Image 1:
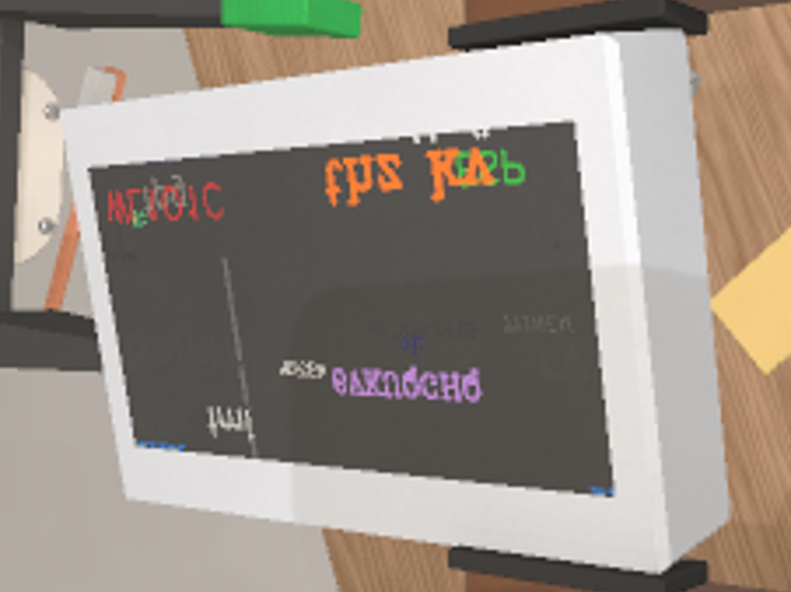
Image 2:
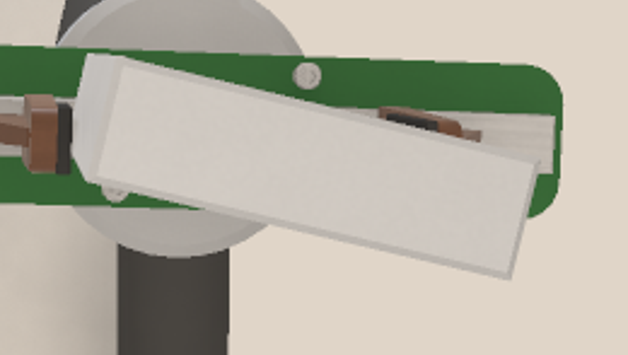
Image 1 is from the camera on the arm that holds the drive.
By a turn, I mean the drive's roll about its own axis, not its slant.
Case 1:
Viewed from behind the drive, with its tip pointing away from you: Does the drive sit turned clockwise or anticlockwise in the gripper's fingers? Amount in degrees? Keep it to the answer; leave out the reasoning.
11 deg anticlockwise
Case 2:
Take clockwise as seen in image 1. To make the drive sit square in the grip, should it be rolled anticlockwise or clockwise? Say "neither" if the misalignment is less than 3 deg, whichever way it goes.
clockwise
